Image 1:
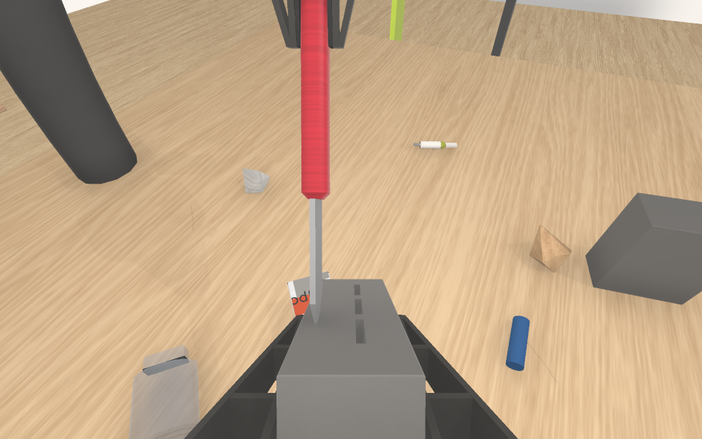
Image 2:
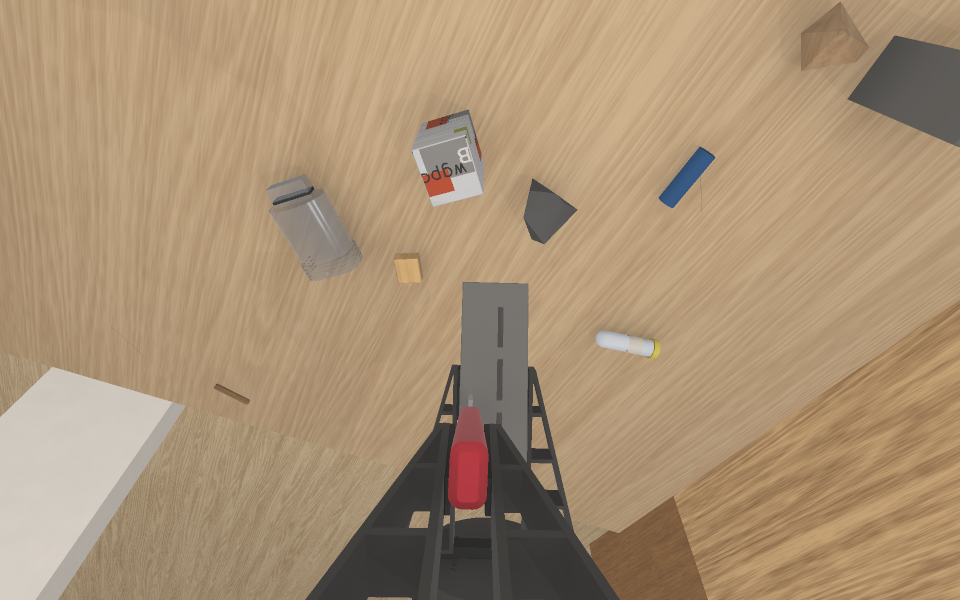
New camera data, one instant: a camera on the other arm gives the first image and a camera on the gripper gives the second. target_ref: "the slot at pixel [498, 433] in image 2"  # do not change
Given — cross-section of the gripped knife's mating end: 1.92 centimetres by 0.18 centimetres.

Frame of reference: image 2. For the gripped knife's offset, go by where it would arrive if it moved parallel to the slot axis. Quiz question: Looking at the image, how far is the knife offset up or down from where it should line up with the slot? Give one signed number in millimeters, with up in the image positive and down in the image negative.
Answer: +9.7 mm

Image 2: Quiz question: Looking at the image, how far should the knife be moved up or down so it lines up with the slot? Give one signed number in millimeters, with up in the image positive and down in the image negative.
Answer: -9.7 mm

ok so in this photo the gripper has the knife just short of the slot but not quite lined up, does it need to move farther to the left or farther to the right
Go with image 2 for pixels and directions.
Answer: farther to the right
